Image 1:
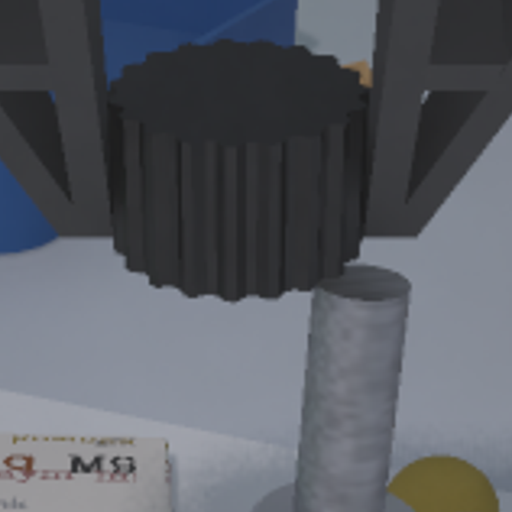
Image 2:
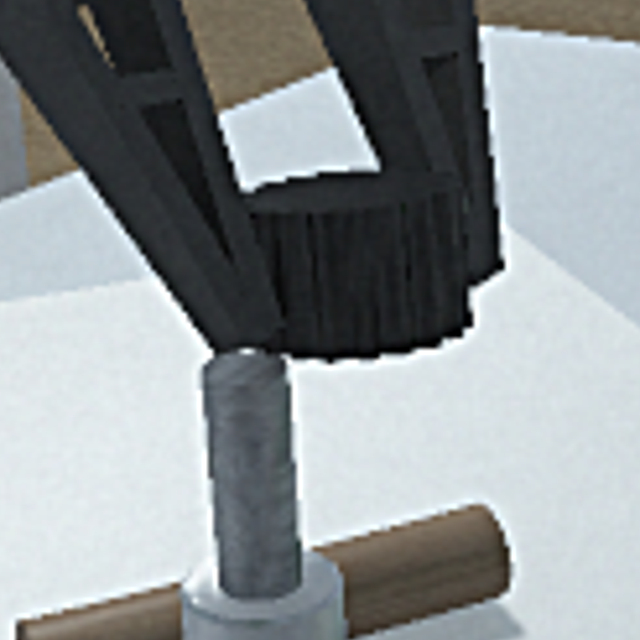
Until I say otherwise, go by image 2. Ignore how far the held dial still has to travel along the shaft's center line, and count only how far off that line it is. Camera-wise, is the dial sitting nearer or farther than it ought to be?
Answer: farther
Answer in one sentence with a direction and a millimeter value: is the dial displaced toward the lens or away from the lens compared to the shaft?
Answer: It is displaced 2.8 mm away from the lens.
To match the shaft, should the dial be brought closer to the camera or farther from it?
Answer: Closer
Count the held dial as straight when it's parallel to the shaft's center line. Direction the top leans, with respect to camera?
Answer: Away from the camera.
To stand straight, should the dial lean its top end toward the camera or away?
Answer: toward
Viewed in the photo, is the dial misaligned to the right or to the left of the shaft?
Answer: Right
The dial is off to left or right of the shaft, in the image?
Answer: Right
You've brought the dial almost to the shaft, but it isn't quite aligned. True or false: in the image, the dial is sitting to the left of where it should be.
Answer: False
